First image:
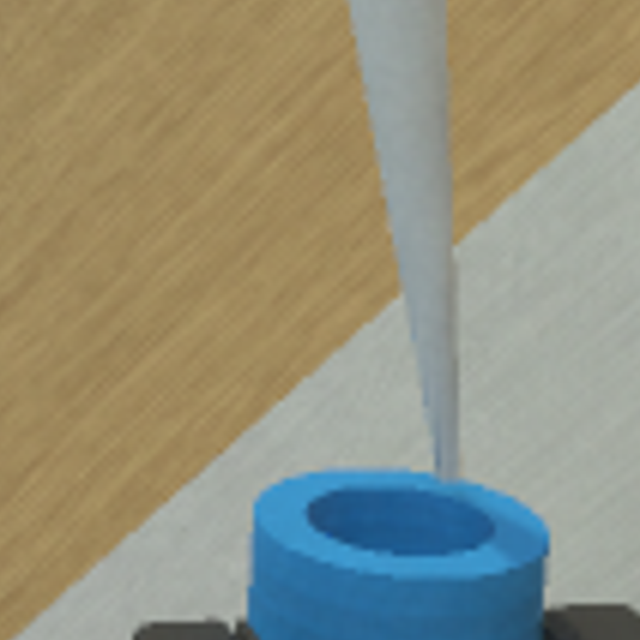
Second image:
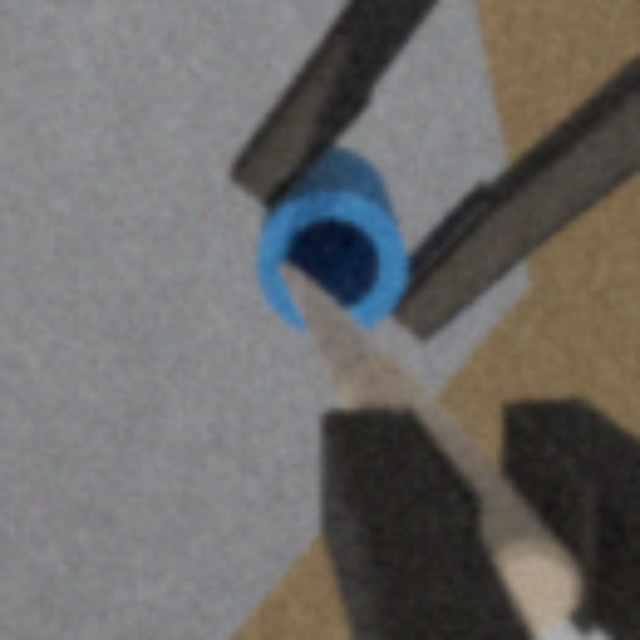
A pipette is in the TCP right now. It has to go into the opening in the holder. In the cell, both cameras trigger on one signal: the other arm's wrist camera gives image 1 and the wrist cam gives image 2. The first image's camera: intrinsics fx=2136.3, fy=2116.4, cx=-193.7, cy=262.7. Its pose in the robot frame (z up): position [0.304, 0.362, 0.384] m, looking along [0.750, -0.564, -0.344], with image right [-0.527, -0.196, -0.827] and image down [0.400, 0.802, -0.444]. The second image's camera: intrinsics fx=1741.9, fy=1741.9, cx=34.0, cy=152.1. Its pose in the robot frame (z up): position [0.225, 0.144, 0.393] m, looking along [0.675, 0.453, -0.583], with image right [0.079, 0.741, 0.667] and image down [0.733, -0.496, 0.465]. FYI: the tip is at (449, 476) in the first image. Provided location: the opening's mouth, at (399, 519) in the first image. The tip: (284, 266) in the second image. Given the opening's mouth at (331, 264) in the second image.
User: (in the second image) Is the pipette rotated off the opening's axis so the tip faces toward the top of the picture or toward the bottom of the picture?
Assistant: Up
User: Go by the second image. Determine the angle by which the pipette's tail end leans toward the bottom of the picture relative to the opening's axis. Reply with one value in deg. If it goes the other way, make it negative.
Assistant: 3.7
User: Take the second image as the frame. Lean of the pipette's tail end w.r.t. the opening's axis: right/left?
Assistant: Right
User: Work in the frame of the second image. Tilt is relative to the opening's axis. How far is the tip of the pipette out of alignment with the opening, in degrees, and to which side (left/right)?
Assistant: 11.7 degrees, left
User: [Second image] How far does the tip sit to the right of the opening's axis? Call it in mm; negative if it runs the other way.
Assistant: -6.7
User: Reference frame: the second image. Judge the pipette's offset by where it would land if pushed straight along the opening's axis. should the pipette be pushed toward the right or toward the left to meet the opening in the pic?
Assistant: toward the right
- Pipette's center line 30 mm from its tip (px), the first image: (408, 107)
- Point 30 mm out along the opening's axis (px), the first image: (428, 125)
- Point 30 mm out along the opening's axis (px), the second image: (335, 309)
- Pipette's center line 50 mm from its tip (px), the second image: (368, 376)
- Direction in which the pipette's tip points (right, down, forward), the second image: [-0.05, -0.19, 0.98]
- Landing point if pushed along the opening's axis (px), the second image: (284, 264)
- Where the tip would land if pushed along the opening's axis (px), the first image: (447, 496)
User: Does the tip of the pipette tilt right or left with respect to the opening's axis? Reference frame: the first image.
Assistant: Right
